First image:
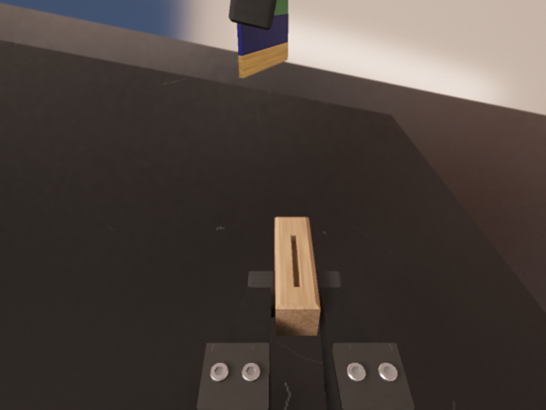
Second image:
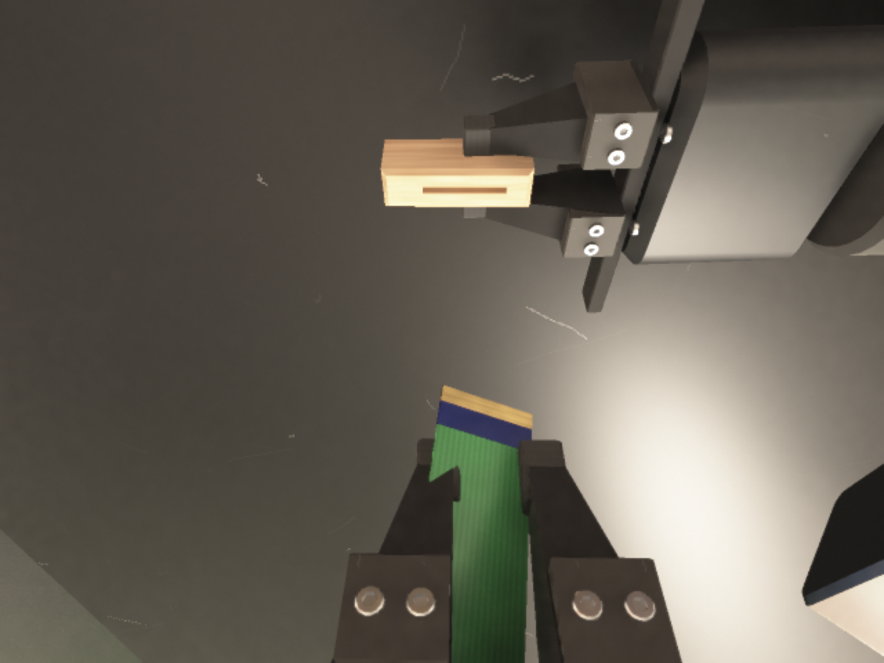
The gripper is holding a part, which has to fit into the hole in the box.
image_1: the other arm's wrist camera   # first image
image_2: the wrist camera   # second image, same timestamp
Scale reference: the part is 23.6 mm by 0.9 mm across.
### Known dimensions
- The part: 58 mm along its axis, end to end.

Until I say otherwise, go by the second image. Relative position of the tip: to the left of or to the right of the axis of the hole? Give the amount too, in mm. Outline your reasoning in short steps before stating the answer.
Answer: Tip at [488, 400], hole at [464, 190]
Gap along the axis ≈ 66.2 mm
Pushed straight in, it lands at [481, 215]
Its miss has a component of 16.7 px to the right
Scale that way ≈ 3.31 px/mm
Offset = 16.7 / 3.31 = 5.0 mm
So: 5.0 mm right
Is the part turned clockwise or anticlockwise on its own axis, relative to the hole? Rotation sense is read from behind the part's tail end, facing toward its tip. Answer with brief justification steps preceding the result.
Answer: Across its tip, its midline runs from [443, 386] to [531, 415]
Matched to the hole, that would run from [439, 396] to [537, 405]
So it's rolled about 24° clockwise
So: clockwise
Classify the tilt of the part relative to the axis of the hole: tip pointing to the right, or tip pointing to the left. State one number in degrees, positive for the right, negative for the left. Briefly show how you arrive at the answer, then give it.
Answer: Tip at [488, 400]
50 mm back along its center line: [468, 637]
If it were straight, that would be at [496, 639]
The difference has a component of 28.2 px to the left
At about 5.49 px/mm, that's 28.2 / 5.49 = 5.1 mm
Its tail end leans asin(5.1 / 50) = 6° that way, so its tip points to the right
So: 6
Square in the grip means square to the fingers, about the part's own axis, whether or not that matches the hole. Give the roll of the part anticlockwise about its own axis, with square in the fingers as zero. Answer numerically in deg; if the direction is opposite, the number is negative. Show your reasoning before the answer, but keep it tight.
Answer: Across its tip, its midline runs from [443, 386] to [531, 415]
Square in the fingers, that would run from [439, 395] to [537, 405]
So it's rolled about 24° clockwise
So: -24
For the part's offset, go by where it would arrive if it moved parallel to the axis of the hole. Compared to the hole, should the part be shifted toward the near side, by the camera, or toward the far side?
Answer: Toward the near side, 9.5 mm.
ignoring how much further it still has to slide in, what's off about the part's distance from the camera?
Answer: it's too far
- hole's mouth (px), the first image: [295, 258]
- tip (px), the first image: [266, 67]
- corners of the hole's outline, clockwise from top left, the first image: [291, 234], [296, 234], [300, 286], [294, 286]
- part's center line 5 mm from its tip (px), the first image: [266, 42]
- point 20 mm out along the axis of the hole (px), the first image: [297, 214]
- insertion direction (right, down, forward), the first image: [0.00, 0.79, 0.61]
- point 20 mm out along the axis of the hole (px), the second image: [464, 237]
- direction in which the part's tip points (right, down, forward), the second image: [0.12, -0.79, 0.60]
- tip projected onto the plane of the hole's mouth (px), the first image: [268, 270]
